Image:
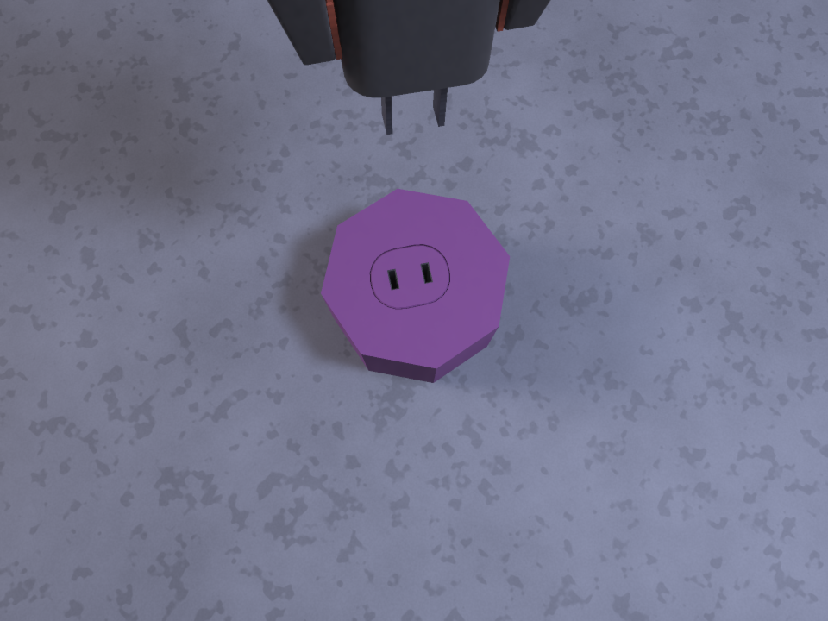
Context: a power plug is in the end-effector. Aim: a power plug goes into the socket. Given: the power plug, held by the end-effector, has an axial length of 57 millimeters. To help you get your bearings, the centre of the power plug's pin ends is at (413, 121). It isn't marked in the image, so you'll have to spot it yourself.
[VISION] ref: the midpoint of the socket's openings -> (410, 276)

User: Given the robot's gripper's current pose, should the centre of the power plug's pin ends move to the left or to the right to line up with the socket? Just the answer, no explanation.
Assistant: left
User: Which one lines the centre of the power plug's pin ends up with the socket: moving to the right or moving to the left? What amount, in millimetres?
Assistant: left, 1.4 mm
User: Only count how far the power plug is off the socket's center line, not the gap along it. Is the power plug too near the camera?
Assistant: No
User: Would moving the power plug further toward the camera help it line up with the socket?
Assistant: Yes
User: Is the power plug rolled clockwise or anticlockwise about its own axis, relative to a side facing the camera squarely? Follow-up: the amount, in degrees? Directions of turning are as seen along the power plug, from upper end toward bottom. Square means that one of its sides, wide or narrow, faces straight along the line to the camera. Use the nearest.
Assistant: anticlockwise, 12 degrees
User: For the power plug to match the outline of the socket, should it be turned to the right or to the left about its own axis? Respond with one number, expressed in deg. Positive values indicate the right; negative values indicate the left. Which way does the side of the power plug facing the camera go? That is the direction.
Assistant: 0
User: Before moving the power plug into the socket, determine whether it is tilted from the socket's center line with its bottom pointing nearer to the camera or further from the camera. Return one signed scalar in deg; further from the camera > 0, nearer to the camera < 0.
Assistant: -8
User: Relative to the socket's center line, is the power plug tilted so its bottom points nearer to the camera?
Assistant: yes
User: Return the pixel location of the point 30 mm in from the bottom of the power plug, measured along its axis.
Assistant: (414, 17)
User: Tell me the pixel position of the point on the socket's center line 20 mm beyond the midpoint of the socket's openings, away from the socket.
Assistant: (409, 257)
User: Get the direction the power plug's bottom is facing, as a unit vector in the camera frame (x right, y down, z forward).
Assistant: [-0.01, 0.39, 0.92]
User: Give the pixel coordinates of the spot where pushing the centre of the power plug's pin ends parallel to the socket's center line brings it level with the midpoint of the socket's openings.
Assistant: (413, 246)
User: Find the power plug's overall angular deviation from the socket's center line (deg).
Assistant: 8 degrees
